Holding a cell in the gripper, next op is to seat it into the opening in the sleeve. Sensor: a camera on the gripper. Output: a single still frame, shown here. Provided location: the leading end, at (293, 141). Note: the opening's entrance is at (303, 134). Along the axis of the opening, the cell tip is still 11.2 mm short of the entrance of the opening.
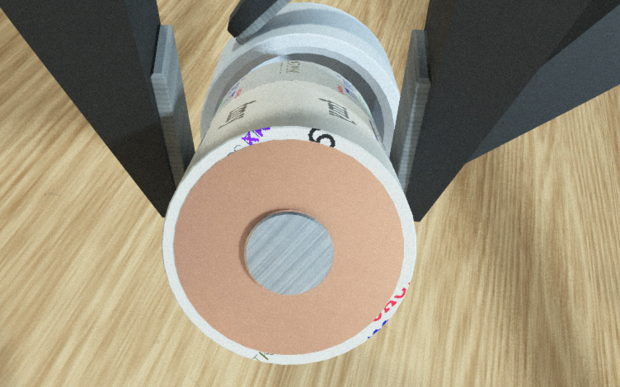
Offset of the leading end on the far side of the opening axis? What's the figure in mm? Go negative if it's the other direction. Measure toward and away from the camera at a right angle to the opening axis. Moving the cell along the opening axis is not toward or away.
-3
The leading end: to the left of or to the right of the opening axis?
Left
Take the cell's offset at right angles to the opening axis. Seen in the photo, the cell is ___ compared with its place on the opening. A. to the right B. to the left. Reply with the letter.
B
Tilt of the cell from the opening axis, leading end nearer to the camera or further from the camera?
Further
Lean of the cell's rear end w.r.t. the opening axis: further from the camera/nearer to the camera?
Nearer
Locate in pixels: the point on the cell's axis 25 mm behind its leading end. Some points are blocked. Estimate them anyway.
(292, 175)
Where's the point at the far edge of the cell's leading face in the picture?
(291, 219)
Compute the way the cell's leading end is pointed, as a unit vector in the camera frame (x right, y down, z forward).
[-0.01, -0.27, 0.96]
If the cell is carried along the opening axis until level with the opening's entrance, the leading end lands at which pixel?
(294, 122)
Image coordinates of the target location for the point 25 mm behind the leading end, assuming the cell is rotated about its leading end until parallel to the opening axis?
(291, 196)
